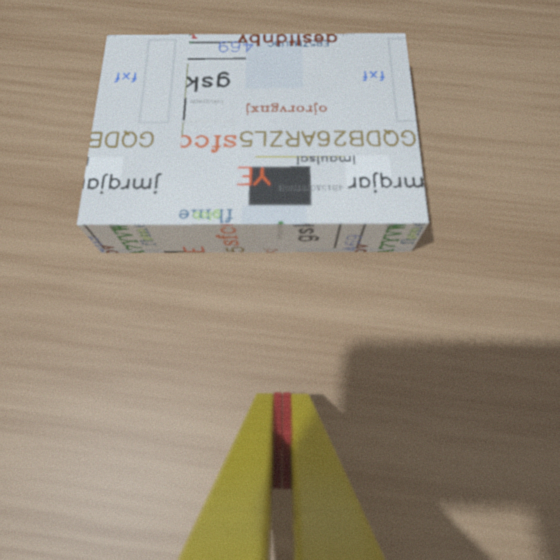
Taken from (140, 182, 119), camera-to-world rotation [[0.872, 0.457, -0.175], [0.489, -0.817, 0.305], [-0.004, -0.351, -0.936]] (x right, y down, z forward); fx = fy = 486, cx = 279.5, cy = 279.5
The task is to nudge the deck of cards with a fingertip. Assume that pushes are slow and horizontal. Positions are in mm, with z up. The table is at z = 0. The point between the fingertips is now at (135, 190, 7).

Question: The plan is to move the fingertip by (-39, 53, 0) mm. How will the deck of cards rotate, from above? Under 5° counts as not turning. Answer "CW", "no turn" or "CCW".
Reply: no turn

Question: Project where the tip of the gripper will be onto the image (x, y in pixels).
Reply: (253, 166)

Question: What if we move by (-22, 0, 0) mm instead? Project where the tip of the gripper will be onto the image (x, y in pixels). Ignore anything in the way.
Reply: (200, 370)

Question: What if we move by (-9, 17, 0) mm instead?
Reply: (282, 334)

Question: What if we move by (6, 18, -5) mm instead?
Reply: (341, 366)

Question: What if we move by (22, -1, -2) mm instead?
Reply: (369, 474)

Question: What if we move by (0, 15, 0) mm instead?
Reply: (314, 358)
